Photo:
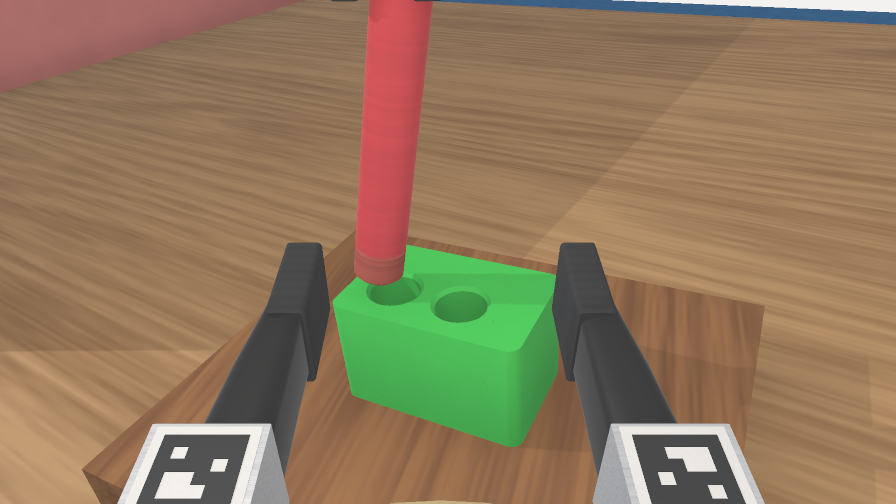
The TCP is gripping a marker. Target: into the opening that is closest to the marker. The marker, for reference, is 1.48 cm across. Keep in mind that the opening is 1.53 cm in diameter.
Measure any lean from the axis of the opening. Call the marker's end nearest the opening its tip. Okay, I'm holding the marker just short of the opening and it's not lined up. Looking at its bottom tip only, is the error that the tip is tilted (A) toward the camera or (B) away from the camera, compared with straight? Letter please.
B

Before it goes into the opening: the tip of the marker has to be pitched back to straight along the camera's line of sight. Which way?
Toward the lens

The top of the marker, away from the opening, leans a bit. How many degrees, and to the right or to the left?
11.1° to the right

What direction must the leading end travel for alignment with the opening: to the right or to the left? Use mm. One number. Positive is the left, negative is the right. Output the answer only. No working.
-4

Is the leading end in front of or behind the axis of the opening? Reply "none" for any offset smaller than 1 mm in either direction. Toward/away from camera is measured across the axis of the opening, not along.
Behind

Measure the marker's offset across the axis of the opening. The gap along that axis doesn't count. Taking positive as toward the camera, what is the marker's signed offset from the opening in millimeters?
-2 mm

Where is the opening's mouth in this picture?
(395, 288)

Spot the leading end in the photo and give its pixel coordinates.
(378, 272)

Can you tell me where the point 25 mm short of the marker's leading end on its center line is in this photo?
(384, 199)

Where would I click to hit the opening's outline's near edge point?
(397, 302)

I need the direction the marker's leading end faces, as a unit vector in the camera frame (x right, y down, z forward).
[-0.12, 0.83, 0.54]

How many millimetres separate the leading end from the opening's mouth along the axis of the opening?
5 mm

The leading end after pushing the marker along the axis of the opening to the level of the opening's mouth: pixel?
(380, 287)
